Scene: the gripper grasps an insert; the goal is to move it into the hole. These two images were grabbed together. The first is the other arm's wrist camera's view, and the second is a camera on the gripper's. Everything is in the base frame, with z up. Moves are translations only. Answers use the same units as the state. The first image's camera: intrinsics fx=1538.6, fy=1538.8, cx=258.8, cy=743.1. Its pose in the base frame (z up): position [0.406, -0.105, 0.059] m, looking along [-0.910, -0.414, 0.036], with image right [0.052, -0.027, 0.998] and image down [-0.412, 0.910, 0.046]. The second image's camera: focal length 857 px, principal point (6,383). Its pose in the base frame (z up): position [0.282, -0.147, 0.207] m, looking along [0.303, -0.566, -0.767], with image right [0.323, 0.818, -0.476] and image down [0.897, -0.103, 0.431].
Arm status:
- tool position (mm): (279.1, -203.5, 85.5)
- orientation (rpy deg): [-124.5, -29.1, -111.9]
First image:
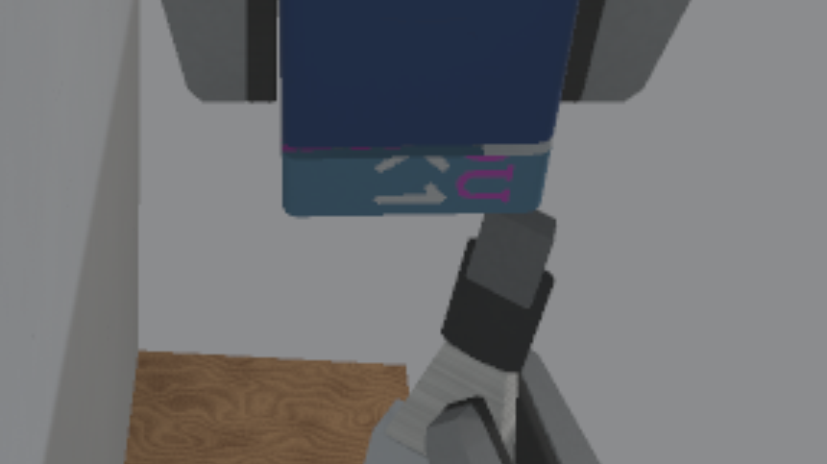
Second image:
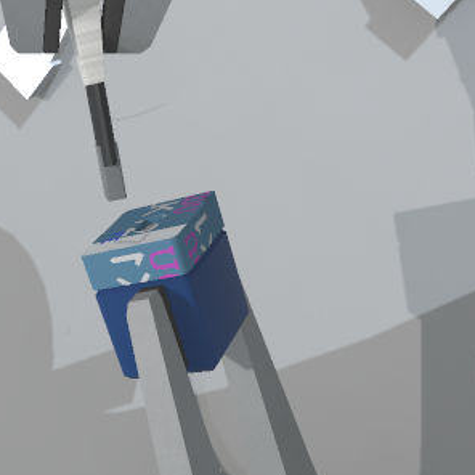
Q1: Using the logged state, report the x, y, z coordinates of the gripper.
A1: (279.1, -203.5, 85.5)
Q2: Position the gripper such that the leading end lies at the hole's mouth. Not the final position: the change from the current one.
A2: (7.3, -1.0, -11.6)
